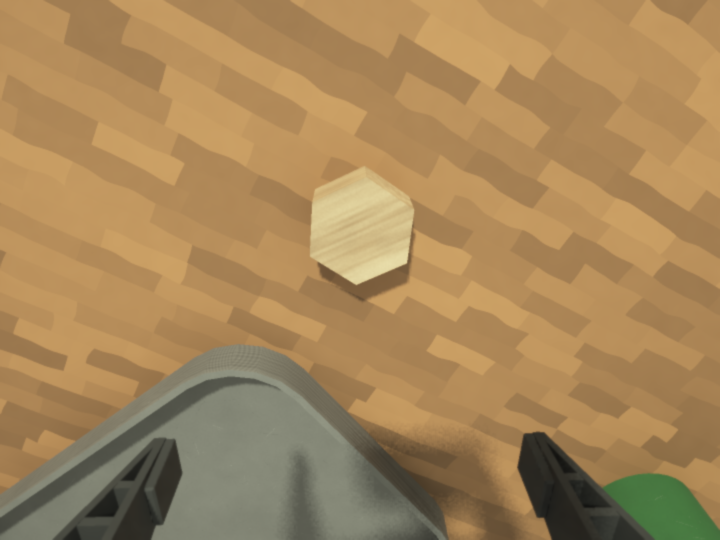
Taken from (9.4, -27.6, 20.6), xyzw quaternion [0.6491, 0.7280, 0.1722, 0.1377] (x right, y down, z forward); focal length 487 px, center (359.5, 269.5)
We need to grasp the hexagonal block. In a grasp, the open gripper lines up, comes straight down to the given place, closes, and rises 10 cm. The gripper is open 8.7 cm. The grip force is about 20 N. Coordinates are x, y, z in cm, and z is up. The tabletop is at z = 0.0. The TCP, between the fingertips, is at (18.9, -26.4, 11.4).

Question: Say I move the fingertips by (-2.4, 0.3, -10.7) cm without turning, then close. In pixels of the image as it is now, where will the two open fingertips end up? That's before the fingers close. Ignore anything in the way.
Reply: (262, 223) and (462, 222)

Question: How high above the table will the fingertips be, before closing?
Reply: 0.6 cm

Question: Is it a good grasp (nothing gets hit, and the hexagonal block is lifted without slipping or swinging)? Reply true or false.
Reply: true
